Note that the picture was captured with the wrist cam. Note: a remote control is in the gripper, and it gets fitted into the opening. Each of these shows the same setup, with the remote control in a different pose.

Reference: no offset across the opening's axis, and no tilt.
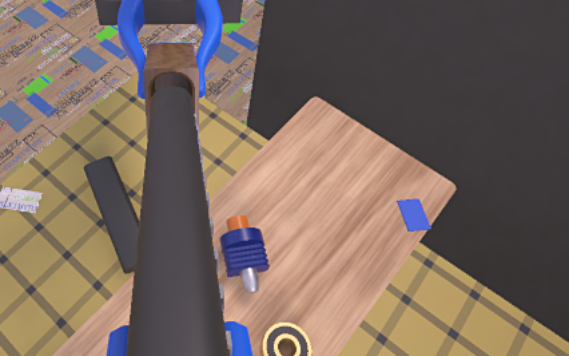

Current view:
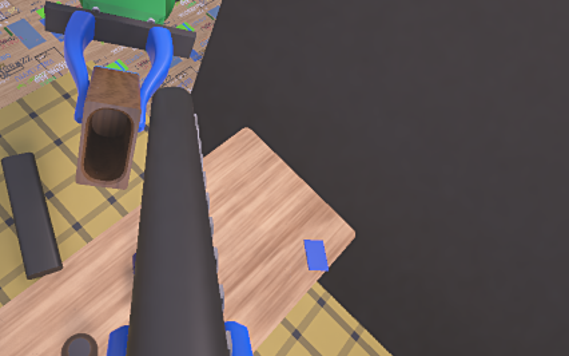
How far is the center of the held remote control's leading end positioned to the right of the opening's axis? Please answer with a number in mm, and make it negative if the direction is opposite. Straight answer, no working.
30.3
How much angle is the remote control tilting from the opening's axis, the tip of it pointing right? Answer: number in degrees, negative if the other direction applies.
4.3
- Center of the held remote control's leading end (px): [172, 125]
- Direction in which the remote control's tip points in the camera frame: [-0.04, -0.47, 0.88]
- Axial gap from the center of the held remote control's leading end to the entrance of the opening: 5.9 mm
